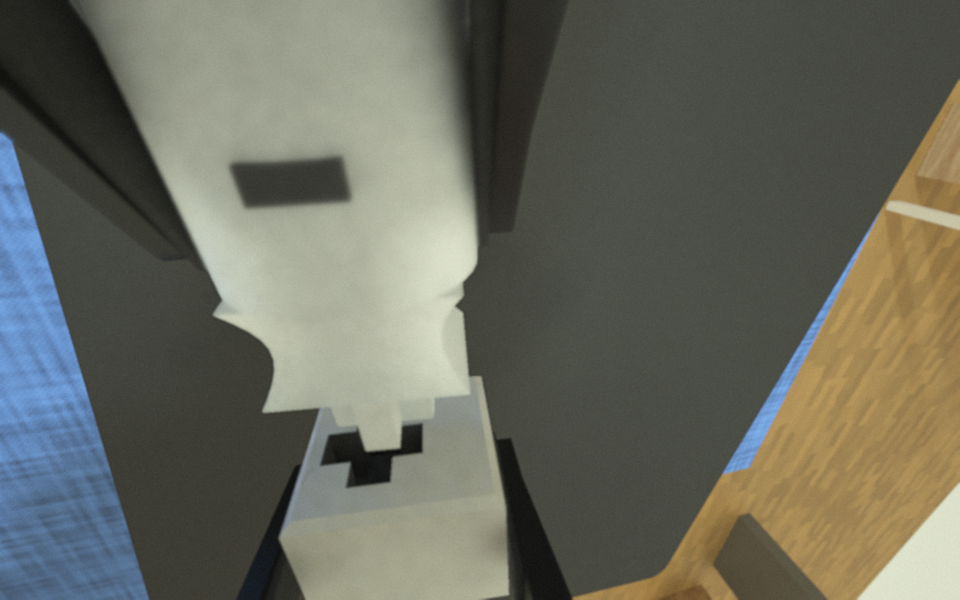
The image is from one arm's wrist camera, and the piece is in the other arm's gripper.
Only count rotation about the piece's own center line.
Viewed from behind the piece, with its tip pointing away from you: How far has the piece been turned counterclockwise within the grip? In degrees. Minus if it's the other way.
-2

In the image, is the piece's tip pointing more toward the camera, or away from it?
away

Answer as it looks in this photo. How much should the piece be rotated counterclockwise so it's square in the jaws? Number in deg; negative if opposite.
2

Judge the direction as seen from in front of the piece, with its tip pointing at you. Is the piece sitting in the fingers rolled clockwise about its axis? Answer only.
no
